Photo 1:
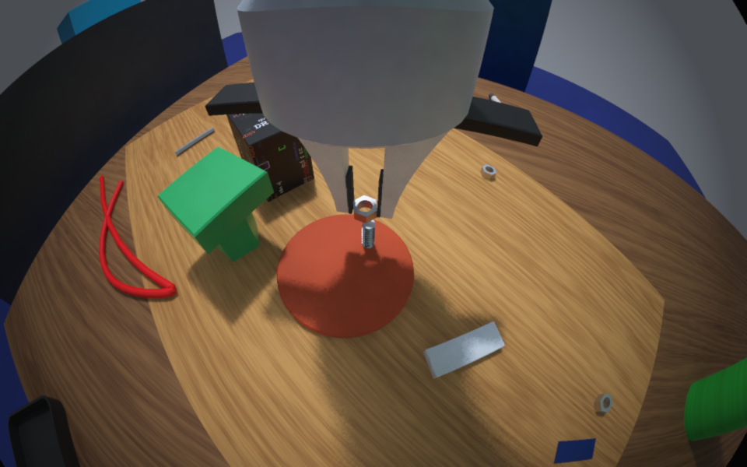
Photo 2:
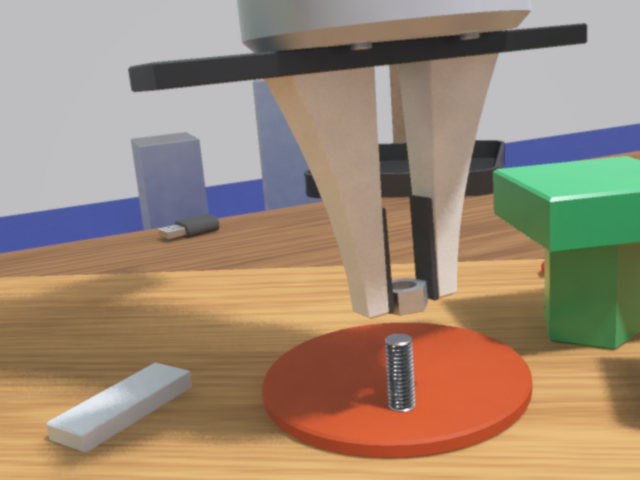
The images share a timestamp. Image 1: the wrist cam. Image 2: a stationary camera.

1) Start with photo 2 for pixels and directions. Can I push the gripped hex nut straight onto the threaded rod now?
No. Tilt the gripped hex nut's back end 3 degrees toward the camera, pivoting on its bottom. Move the gripped hex nut 2.1 mm left and 1.3 mm toward the camera. Then slide it straight on.
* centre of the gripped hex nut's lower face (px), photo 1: (365, 213)
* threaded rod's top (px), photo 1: (369, 223)
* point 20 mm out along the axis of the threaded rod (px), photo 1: (370, 200)
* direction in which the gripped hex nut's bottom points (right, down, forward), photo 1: [0.00, 0.55, 0.84]
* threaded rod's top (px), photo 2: (398, 338)
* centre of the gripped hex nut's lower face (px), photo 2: (404, 307)
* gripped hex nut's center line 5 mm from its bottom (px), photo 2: (402, 291)
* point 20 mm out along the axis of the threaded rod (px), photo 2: (394, 273)
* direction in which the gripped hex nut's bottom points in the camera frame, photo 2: [0.10, 0.97, 0.22]
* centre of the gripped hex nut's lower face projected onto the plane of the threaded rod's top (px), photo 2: (405, 336)
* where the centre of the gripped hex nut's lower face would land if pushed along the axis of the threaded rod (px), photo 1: (364, 222)
